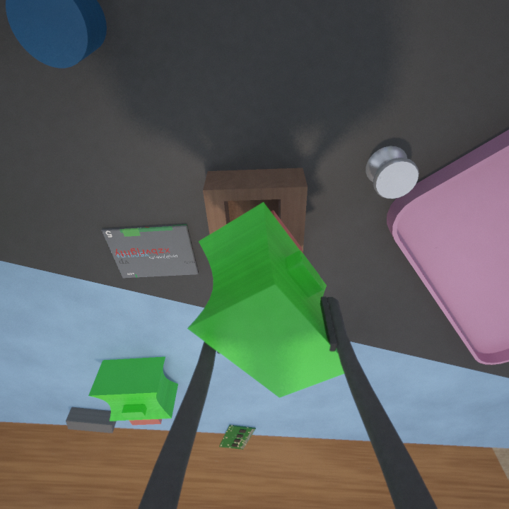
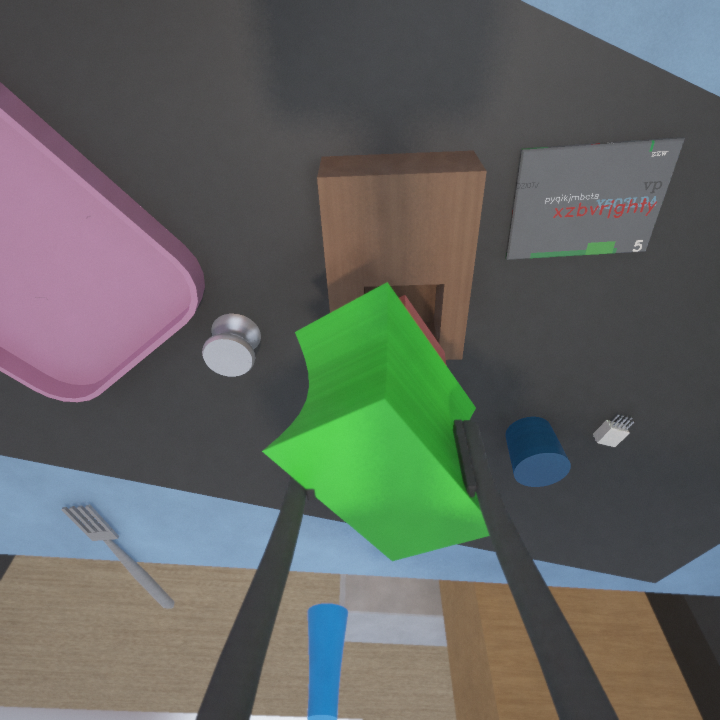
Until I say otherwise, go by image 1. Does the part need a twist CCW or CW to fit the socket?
It needs a 31° twist CW.

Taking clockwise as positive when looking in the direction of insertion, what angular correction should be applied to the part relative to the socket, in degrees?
31°

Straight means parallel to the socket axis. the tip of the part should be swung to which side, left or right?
right

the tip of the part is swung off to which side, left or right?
left

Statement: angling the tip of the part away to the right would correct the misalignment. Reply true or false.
true

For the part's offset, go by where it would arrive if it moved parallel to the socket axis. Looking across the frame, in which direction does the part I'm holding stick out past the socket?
To the right.

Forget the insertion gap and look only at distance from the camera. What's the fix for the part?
Move it toward the camera.

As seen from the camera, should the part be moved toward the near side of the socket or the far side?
near

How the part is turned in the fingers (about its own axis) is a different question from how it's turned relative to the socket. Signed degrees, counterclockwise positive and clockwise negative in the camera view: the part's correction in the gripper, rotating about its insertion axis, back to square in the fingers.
-31°
